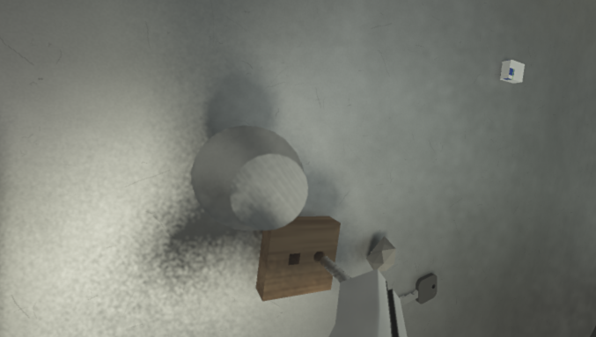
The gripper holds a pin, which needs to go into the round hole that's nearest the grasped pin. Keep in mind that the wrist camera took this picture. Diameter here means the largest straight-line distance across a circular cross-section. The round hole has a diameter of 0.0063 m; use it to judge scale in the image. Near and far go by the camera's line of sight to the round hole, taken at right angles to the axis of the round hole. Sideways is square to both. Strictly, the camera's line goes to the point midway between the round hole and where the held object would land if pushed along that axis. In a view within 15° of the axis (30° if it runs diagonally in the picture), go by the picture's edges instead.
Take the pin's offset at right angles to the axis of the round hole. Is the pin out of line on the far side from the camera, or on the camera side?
On the camera side, 2.5 mm.
